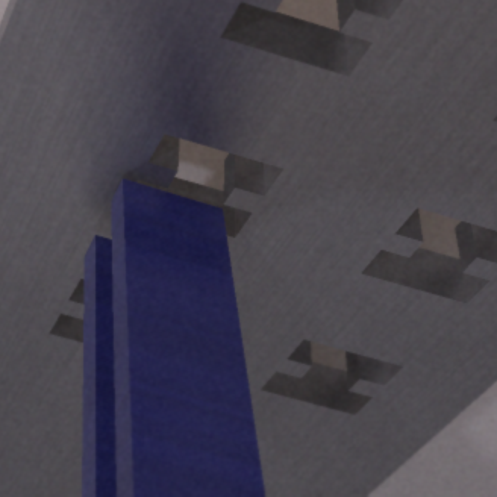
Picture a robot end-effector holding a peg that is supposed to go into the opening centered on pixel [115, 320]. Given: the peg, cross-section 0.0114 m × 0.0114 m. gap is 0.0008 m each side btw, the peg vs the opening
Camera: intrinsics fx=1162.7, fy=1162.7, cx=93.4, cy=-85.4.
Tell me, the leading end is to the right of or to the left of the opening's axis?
Right
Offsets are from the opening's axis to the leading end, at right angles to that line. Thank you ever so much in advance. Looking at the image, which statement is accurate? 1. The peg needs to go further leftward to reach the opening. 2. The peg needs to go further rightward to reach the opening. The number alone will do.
1
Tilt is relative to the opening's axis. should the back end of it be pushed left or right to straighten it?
left
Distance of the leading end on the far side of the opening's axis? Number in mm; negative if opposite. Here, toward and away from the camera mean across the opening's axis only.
-20.7
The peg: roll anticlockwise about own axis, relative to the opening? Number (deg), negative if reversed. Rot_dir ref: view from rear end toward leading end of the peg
-2
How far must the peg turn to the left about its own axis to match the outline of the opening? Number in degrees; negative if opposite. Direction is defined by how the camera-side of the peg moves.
2
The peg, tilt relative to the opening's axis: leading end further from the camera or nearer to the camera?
Further
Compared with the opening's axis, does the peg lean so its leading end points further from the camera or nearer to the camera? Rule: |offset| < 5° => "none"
Further
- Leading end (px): [152, 230]
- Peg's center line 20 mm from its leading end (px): [162, 379]
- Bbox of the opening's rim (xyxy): [52, 280, 181, 358]
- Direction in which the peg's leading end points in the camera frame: [0.00, -0.44, 0.90]
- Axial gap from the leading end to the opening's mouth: 1.5 mm
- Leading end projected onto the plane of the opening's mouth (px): [153, 218]
